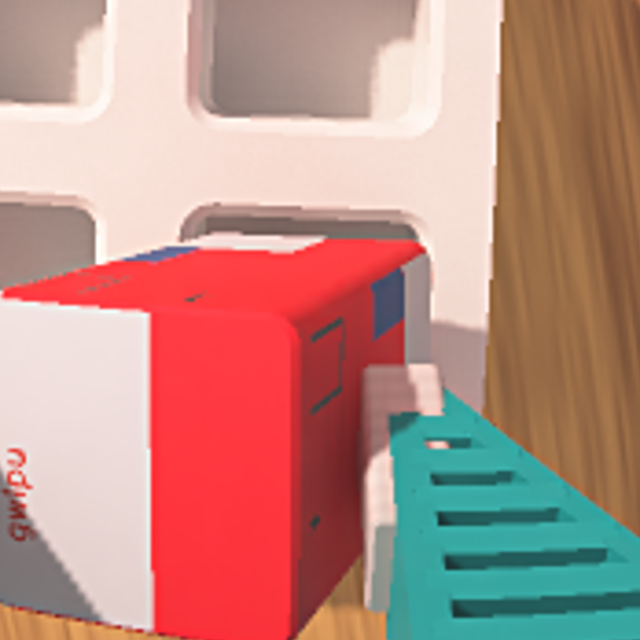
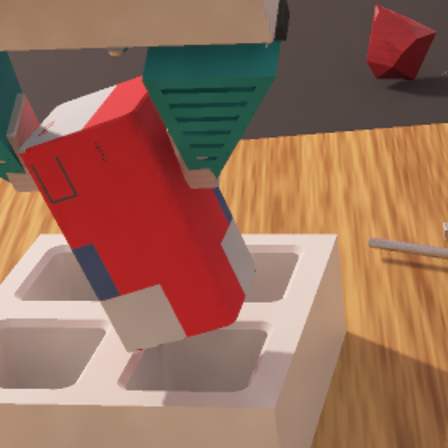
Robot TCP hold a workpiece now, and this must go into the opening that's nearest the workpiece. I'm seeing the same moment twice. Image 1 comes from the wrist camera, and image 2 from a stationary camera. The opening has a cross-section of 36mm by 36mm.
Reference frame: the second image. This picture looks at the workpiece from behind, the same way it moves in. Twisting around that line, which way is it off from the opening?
Counterclockwise.
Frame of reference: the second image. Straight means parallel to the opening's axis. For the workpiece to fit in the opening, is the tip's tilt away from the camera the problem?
No
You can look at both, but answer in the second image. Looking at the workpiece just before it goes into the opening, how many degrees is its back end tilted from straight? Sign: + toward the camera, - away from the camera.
-6°
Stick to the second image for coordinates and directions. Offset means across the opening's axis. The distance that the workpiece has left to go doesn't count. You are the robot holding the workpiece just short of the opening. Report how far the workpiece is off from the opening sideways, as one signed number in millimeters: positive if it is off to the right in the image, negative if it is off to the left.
+1.1 mm
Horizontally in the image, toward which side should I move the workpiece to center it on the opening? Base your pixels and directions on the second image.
The left.
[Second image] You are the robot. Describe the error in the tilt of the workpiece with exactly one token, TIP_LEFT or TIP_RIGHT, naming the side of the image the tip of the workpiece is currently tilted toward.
TIP_RIGHT
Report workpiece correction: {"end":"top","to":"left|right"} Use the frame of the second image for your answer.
{"end":"top","to":"right"}
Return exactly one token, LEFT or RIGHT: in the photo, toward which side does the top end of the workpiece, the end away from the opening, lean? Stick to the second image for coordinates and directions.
LEFT
